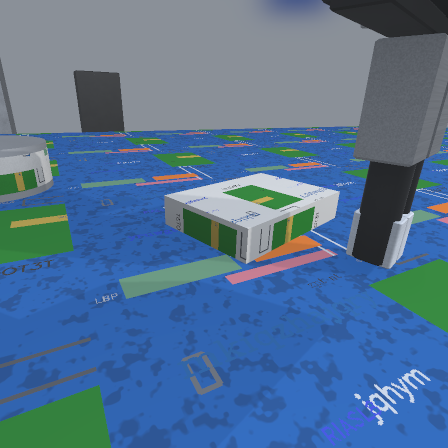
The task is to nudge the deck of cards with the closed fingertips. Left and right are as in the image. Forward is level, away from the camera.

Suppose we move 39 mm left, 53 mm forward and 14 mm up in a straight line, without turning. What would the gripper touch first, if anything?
The deck of cards
